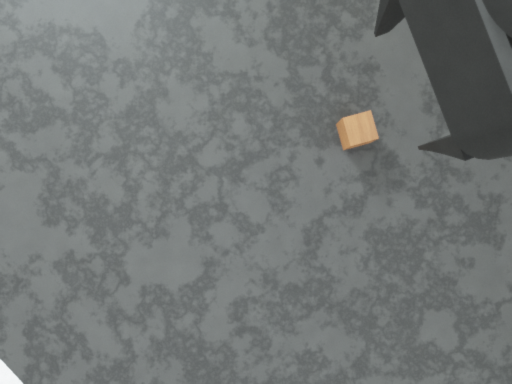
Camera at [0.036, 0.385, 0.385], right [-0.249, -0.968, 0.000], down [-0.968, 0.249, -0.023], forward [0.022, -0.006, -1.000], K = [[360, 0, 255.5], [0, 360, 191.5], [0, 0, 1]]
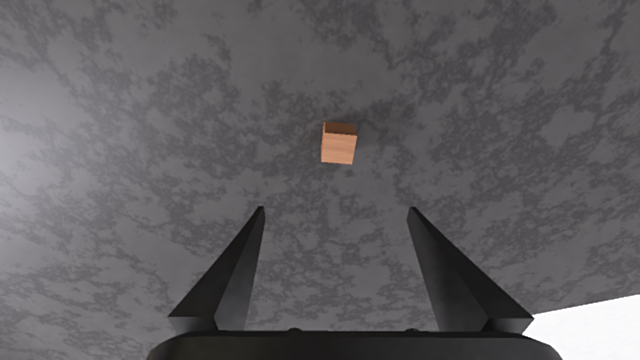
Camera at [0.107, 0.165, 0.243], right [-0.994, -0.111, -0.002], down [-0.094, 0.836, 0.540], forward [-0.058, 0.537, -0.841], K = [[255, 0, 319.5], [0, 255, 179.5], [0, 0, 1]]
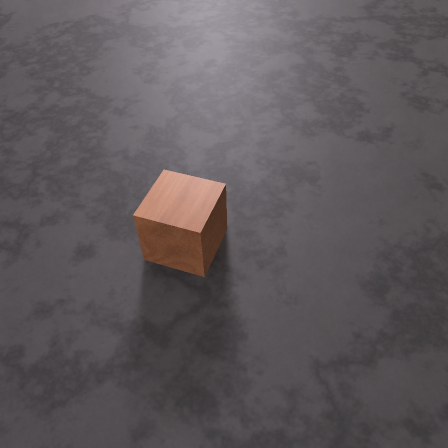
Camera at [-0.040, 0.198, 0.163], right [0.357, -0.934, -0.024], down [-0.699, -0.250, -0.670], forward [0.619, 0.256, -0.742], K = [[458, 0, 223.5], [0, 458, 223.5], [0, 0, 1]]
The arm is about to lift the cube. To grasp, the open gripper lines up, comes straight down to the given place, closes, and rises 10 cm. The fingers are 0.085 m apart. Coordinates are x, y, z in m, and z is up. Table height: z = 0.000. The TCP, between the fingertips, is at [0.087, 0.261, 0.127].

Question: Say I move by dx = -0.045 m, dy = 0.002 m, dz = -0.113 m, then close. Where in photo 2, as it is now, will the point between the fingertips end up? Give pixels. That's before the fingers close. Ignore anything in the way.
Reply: [375, 143]

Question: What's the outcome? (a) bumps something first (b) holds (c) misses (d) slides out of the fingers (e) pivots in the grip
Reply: a

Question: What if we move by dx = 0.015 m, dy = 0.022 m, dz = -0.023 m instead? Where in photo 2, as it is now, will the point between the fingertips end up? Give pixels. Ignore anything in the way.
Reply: [309, 213]

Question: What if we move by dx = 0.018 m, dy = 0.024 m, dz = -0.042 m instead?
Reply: [306, 198]

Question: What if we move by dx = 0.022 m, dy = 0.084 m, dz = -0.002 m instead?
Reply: [292, 291]

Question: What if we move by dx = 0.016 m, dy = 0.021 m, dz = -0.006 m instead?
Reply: [307, 229]

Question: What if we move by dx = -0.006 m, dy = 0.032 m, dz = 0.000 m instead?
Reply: [338, 250]

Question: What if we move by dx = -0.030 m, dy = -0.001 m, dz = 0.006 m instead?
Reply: [388, 222]

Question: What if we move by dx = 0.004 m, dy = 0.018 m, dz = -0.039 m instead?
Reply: [325, 196]

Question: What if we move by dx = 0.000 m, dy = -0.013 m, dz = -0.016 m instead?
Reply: [338, 179]
